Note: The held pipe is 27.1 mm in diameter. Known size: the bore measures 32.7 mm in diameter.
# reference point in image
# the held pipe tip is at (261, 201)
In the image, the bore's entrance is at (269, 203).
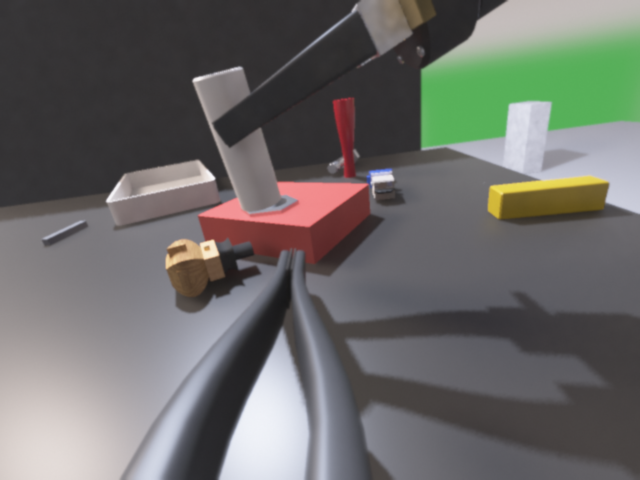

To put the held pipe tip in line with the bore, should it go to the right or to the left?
right
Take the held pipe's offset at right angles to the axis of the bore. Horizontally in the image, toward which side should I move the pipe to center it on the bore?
The right.
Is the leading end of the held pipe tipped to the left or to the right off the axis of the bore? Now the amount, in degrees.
right, 6 degrees
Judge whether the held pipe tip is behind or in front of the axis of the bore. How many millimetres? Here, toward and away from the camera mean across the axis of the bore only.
Unclear from this view: probably between 77.0 mm in front and 63.0 mm in front. I'd look again from closer, or from another side.
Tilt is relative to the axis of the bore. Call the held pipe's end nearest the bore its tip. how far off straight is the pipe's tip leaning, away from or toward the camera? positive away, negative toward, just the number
+6°
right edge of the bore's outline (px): (287, 199)
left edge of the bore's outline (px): (251, 206)
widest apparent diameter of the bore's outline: 37 px
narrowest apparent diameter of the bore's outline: 10 px
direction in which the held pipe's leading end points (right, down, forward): [0.21, 0.83, 0.51]
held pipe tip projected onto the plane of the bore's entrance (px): (268, 233)
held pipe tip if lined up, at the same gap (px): (264, 178)
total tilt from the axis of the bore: 9 degrees
